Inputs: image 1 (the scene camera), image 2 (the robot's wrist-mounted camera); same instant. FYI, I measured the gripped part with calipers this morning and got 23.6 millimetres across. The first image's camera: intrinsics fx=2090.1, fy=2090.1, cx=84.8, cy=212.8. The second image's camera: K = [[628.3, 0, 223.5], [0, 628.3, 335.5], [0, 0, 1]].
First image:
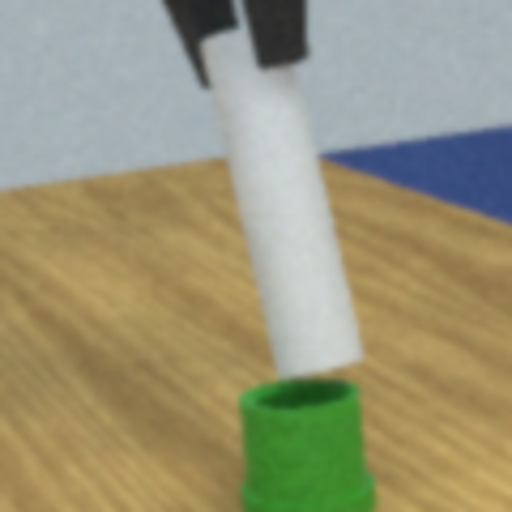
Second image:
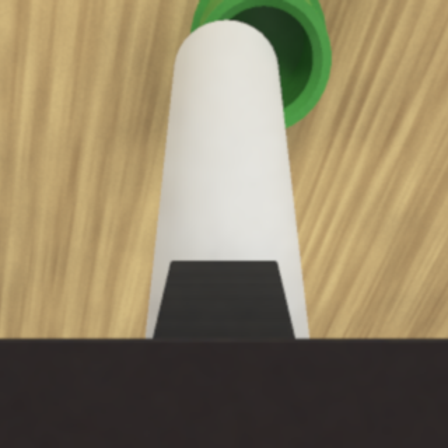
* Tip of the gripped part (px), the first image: (321, 367)
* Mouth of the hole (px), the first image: (299, 393)
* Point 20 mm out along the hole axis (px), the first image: (292, 321)
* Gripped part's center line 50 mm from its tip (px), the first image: (279, 186)
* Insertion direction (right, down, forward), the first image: [0.11, 0.98, 0.18]
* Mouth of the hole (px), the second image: (262, 64)
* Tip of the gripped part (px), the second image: (226, 73)
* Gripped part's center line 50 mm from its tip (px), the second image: (226, 212)
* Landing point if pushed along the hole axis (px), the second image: (226, 68)
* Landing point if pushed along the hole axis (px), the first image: (323, 386)
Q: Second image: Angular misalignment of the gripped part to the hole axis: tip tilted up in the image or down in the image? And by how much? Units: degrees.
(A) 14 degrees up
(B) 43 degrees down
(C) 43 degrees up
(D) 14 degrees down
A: A
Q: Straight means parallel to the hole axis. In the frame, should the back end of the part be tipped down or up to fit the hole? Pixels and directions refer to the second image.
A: up
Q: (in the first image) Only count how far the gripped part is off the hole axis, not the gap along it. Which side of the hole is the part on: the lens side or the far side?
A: the far side
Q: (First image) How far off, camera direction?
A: 5.4 mm too far from the camera.
